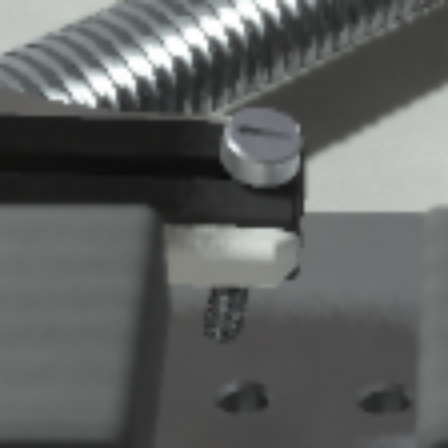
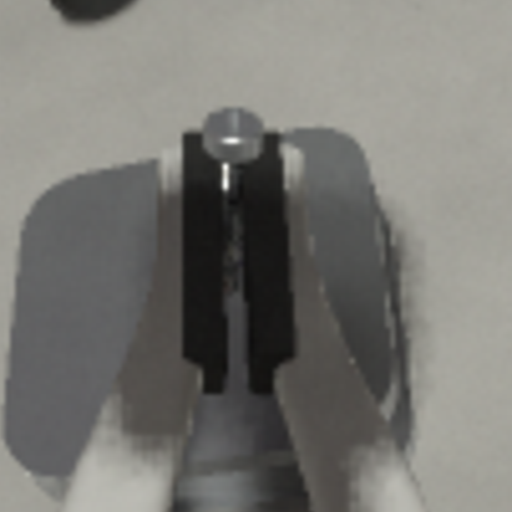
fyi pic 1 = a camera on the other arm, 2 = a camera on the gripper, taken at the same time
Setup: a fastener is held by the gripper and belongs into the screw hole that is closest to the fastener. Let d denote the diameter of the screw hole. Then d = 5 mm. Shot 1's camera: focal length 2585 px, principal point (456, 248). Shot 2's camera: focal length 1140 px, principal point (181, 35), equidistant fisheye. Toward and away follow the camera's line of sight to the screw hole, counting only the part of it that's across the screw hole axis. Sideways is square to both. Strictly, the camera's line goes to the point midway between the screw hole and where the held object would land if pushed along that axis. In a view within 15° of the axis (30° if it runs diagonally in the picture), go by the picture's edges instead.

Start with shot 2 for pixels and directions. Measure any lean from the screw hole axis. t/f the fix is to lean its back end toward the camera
true
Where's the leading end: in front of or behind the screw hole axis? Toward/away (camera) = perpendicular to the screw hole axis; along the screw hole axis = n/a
in front
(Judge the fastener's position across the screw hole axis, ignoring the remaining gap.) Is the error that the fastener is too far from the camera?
No
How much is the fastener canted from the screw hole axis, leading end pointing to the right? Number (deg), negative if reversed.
-22
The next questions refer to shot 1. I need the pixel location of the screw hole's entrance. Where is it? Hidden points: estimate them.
(243, 397)
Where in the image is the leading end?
(221, 329)
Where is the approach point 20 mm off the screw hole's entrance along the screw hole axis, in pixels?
(233, 225)
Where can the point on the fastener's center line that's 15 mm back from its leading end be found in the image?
(242, 232)
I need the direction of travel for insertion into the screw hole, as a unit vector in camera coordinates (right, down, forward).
[0.01, 0.88, 0.48]
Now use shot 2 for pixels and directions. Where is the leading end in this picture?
(227, 286)
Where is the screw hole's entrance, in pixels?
(262, 288)
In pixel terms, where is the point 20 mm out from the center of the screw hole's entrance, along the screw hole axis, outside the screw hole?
(223, 214)
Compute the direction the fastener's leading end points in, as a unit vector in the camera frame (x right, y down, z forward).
[0.00, 0.84, 0.54]
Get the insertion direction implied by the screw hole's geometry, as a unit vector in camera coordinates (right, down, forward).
[0.31, 0.66, 0.68]
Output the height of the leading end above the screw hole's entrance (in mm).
5.9
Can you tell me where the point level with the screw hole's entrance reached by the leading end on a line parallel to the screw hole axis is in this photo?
(238, 306)
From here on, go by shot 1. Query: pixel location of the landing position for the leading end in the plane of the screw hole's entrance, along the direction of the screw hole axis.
(224, 378)
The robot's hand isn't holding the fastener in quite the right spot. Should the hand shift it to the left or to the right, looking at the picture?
It should shift it to the right.
